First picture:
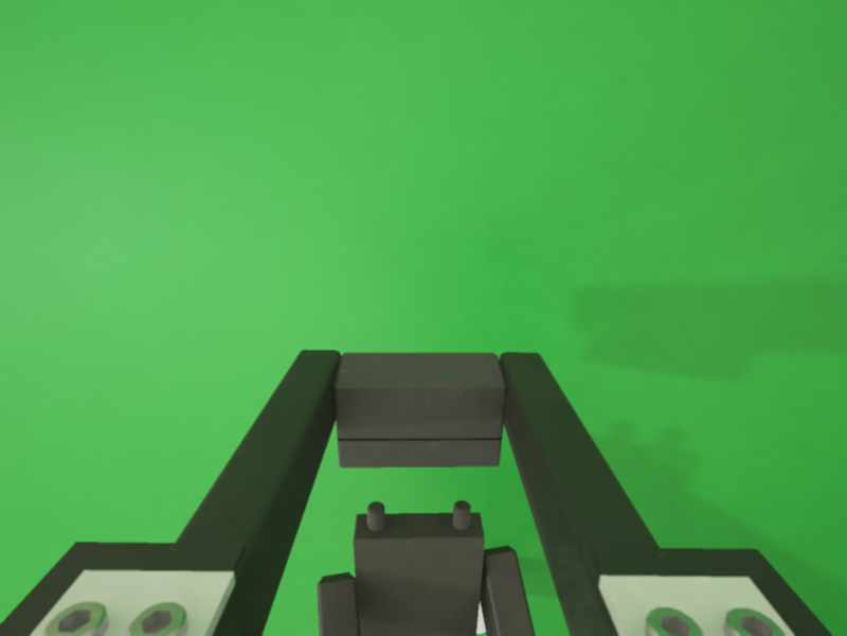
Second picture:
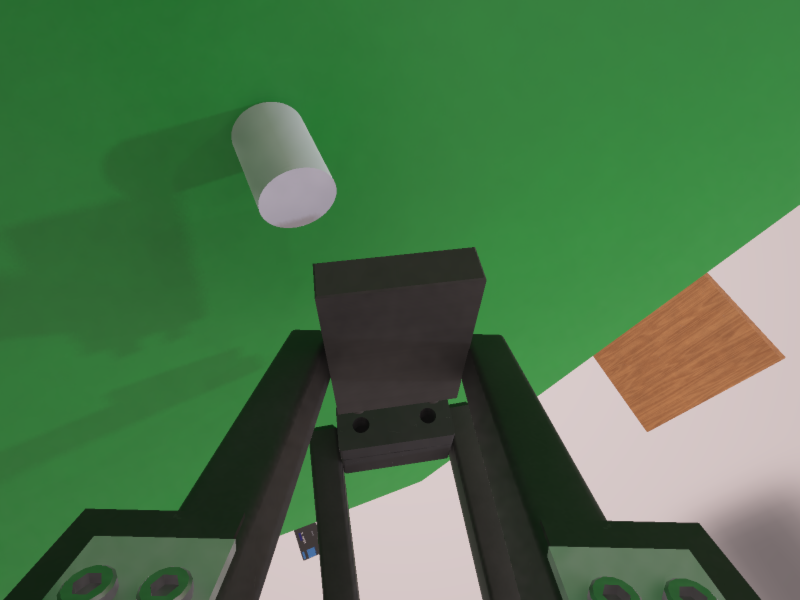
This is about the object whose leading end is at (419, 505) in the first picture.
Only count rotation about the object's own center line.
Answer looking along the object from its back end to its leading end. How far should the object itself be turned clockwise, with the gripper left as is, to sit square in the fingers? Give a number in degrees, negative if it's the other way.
10.0

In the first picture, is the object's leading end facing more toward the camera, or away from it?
toward

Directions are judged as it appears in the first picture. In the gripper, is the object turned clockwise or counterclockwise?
clockwise

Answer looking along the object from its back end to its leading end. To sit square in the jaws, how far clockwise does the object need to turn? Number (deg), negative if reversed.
10.0

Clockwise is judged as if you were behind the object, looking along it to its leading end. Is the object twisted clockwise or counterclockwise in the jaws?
counterclockwise
